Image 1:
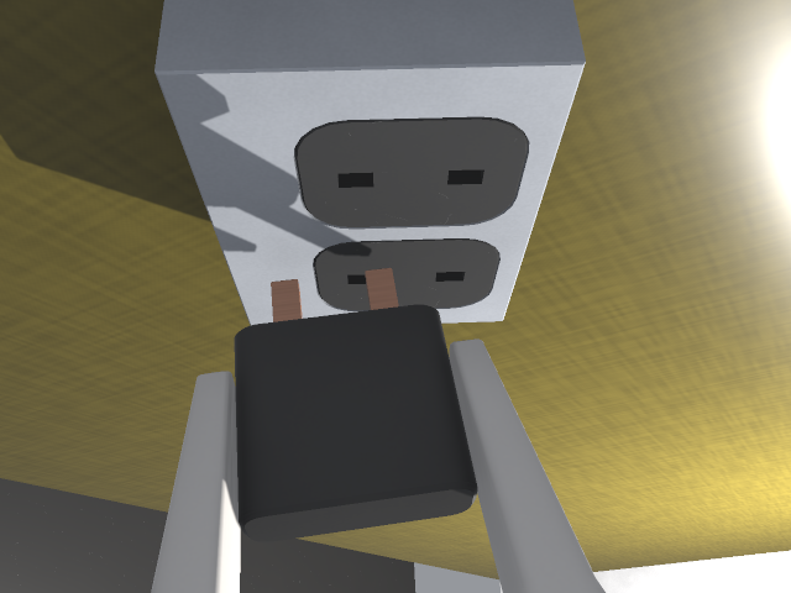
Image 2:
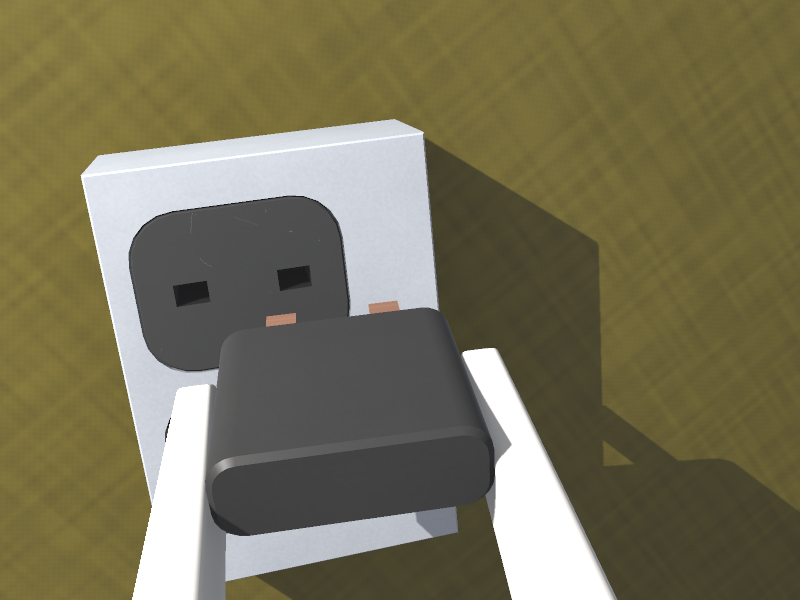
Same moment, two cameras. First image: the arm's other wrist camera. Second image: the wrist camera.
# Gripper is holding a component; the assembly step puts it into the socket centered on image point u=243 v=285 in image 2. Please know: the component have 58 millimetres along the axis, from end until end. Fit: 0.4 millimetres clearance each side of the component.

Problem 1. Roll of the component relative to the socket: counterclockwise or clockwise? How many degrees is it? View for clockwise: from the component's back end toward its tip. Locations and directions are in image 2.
0 degrees
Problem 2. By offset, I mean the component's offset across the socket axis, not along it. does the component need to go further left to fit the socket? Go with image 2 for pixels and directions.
yes
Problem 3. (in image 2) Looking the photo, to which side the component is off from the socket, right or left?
Right
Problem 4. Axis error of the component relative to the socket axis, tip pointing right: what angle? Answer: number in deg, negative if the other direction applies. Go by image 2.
7
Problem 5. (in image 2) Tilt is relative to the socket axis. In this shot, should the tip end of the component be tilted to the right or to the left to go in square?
It should be tilted to the left.
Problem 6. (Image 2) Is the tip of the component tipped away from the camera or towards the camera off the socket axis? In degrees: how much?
towards, 8 degrees
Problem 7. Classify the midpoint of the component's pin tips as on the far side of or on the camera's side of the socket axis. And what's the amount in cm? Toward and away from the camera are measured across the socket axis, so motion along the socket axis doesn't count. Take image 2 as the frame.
far side, 1.11 cm
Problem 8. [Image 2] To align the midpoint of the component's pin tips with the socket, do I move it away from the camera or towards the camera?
towards
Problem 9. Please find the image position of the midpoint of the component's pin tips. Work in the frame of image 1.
(332, 278)
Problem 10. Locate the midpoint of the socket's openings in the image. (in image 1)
(406, 278)
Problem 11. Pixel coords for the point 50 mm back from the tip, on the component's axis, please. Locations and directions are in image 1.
(356, 478)
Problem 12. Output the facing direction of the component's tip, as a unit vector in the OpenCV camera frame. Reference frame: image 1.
[-0.14, -0.80, 0.58]
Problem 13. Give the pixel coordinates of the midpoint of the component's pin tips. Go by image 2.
(333, 315)
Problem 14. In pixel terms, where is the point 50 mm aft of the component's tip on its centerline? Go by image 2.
(350, 455)
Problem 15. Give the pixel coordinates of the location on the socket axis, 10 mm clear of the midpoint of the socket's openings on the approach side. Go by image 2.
(245, 299)
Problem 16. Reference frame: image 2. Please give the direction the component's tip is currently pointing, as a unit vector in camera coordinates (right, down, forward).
[-0.13, -0.45, 0.89]
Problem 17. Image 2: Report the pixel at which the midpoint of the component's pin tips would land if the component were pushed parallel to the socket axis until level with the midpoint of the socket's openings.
(330, 309)
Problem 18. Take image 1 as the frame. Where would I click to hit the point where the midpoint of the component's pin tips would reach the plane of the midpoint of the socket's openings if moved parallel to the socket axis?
(332, 263)
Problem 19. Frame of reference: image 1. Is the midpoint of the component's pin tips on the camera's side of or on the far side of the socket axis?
camera's side
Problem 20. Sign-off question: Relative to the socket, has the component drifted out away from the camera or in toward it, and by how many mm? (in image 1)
In toward the camera, 8.4 mm
